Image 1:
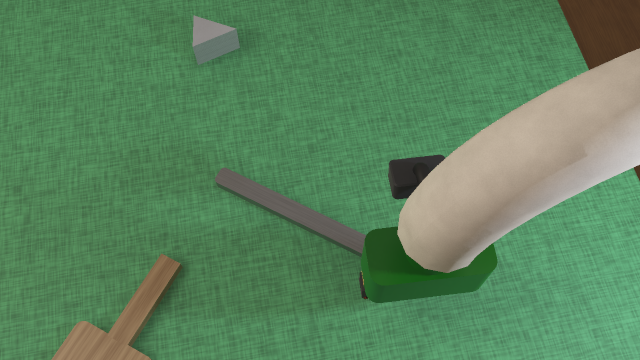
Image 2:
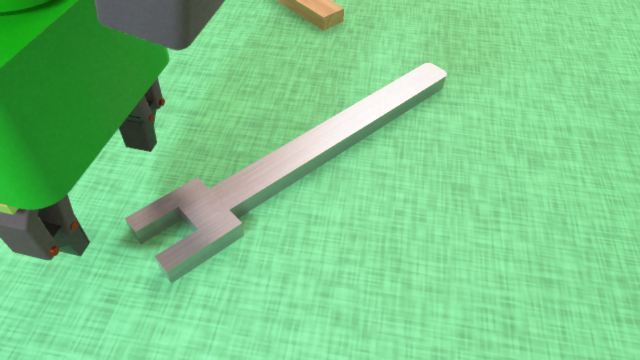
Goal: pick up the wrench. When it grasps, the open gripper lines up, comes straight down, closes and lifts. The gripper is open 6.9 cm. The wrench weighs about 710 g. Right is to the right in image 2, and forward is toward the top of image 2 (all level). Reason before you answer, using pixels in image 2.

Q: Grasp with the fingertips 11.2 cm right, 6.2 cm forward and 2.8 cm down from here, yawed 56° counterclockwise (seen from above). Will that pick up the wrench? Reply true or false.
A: Open fingertips: (275, 126) and (339, 179)
Their height above the table: 0.9 cm
Way in: clear.
The fingers overlap it by 0.4 cm from their tips.
Width at the pads: 2.2 cm
Once gripped, the pads press on it head-on.
Weight: about 710 g
Center of mass: (304, 154), 0.2 cm horizontally from the middle of where it's gripped
The pads can hold that.
Answer: true
